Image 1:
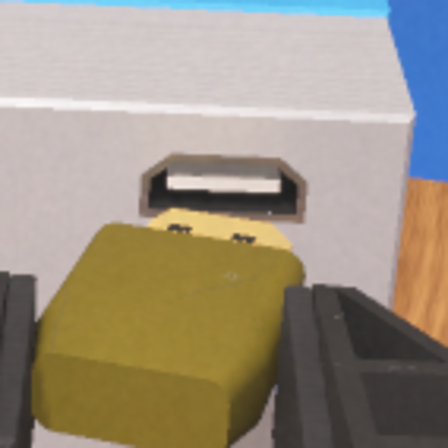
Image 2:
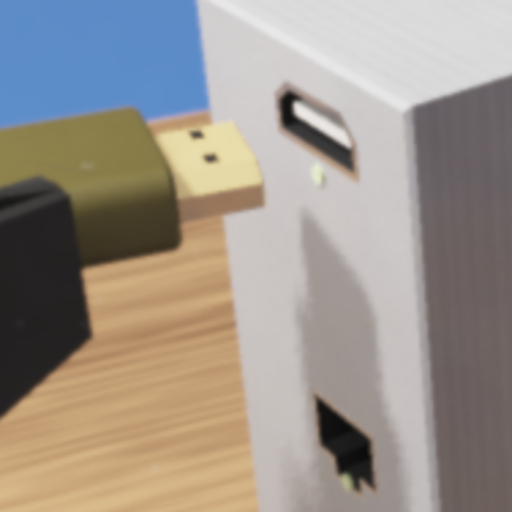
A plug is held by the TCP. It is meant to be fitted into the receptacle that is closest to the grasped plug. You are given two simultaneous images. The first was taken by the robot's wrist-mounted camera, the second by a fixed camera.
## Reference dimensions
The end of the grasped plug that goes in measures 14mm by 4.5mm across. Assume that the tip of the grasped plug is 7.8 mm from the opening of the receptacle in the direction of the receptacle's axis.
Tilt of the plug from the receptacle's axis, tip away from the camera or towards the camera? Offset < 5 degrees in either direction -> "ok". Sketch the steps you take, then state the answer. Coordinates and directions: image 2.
If it were straight, the plug would be seen about 67° from end-on
It's seen about 79° from end-on
Its back end leans 79 - 67 = 12° away from the camera, so its tip points towards the camera
=> towards
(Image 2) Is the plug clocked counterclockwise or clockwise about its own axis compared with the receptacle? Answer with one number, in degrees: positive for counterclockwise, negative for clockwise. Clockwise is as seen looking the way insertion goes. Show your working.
Across its tip, its midline runs from (245, 138) to (249, 178)
Matched to the receptacle, that would run from (245, 138) to (249, 178)
So it's rolled about 0°
=> 0
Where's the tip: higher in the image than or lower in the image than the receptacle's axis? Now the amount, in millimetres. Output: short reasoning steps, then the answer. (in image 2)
Tip at (247, 158), receptacle at (315, 127)
Gap along the axis ≈ 7.8 mm
Pushed straight in, it lands at (314, 137)
Its miss has a component of 9.9 px down in the image
Scale that way ≈ 9.64 px/mm
Offset = 9.9 / 9.64 = 1.0 mm
=> lower, 1.0 mm
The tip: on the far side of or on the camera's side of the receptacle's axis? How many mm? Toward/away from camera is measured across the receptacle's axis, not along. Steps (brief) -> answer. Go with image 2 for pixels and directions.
Image 2: tip at (247, 158), receptacle at (315, 127)
Image 1: tip at (220, 235), receptacle at (223, 187)
Let g be the gap along the axis, d the offset away from image 2's camera, and s the offset downward in image 2
s ≈ 1.0 mm
In image 2 it looks 7.5 mm out along the axis: 0.9 g + 0.43 d = 7.5
In image 1 it looks -0.6 mm across the axis (right is positive): -0.94 d + 0.35 s = -0.6
Solving: g = 7.9 mm, d = 1.0 mm
=> far side, 1.0 mm
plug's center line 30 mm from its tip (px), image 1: (138, 388)
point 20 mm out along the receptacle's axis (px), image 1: (230, 283)
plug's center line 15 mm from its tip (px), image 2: (98, 186)
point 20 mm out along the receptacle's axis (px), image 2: (137, 182)
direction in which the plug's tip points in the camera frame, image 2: [0.91, -0.19, 0.37]
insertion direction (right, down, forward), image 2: [0.78, -0.29, 0.56]
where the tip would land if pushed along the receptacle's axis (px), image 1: (218, 200)
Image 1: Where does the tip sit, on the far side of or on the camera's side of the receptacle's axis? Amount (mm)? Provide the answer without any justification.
far side, 1.3 mm
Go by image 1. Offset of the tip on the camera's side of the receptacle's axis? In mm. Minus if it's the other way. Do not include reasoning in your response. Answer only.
-1.3
